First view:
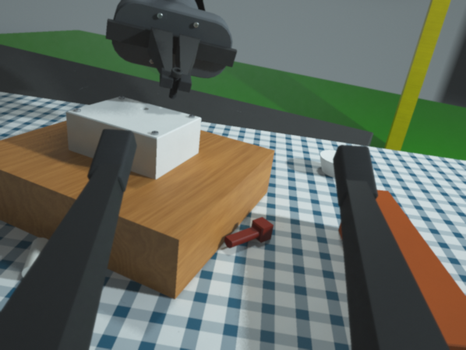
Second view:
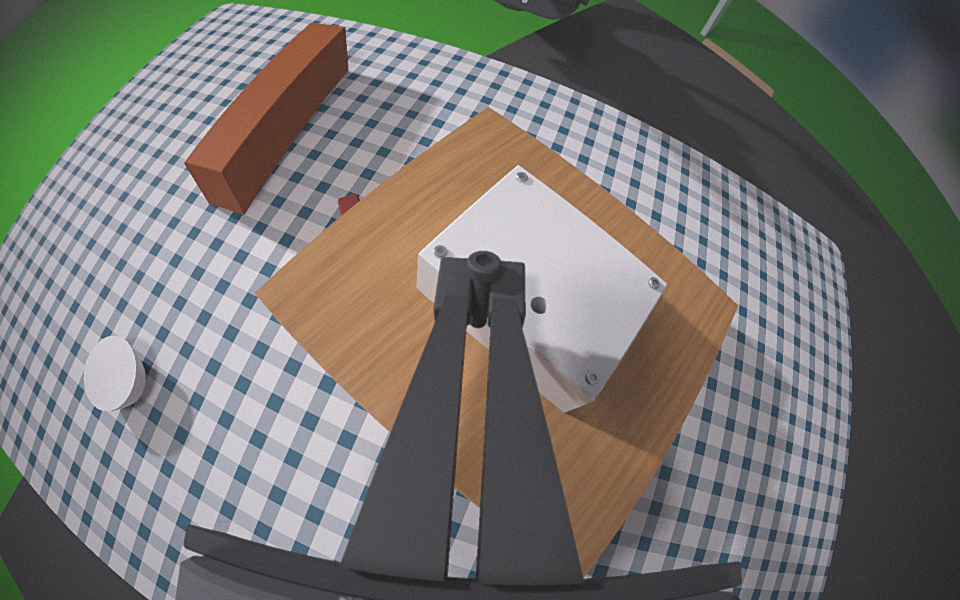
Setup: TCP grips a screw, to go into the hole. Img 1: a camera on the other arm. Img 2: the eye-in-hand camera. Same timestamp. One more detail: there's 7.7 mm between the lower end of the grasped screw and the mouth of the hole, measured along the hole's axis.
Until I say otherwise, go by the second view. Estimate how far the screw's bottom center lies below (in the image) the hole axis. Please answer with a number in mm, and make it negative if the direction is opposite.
9.9

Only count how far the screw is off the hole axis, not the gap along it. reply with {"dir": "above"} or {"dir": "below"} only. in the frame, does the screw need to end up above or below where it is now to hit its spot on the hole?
{"dir": "above"}

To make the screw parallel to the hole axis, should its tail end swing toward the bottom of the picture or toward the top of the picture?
Down

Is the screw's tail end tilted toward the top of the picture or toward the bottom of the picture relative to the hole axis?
Up

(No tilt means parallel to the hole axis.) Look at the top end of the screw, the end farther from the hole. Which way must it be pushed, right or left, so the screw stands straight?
Right

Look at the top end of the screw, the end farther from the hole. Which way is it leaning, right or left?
Left

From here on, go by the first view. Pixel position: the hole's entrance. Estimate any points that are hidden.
(144, 108)

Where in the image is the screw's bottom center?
(172, 97)

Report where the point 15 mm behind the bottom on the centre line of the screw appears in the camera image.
(175, 81)

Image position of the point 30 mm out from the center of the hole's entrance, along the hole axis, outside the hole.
(145, 70)

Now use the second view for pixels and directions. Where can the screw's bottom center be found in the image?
(477, 321)

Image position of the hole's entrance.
(539, 305)

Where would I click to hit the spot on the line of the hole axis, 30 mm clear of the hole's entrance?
(569, 266)

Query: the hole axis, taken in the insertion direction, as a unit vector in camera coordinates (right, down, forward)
[-0.16, 0.38, 0.91]

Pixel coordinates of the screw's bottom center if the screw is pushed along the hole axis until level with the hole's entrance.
(474, 329)

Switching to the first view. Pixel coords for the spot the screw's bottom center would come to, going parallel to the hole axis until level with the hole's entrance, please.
(171, 106)
